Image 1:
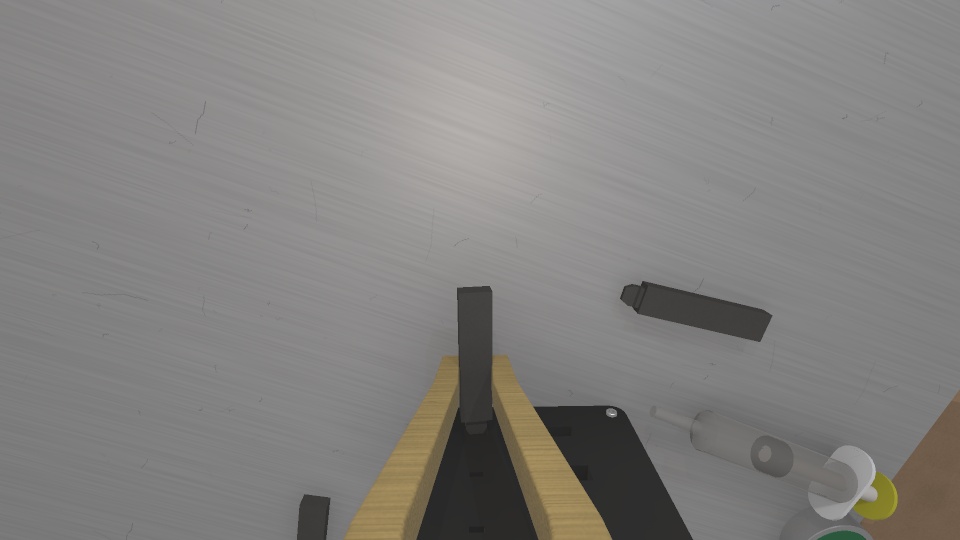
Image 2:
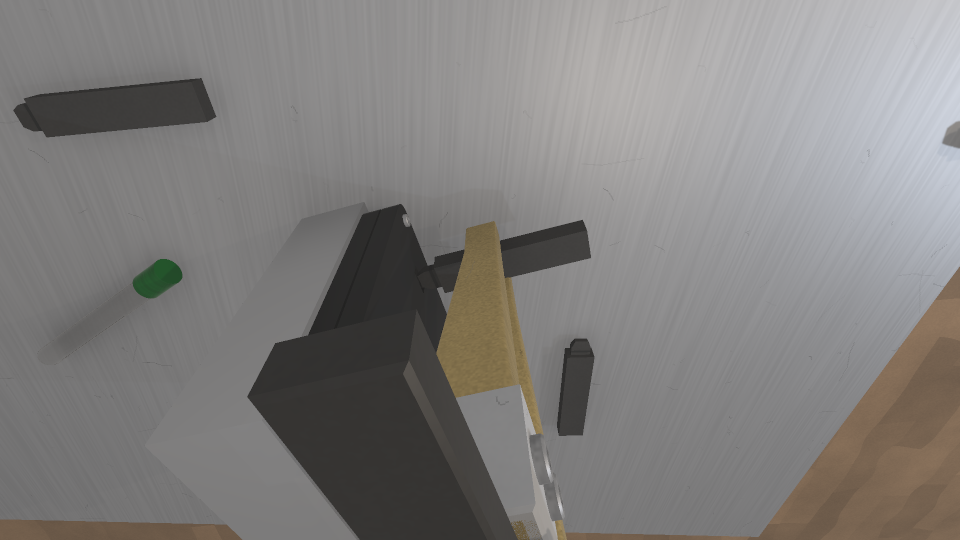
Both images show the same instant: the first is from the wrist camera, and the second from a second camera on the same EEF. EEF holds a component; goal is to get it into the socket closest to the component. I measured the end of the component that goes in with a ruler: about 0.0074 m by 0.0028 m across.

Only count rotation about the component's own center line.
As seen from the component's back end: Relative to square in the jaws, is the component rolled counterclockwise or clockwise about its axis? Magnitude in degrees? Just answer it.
7 degrees counterclockwise
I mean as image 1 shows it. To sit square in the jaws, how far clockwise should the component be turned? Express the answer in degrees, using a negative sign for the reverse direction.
+7
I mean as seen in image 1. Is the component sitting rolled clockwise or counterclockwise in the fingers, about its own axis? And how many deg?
7 degrees counterclockwise
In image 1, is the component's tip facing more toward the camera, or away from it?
Away
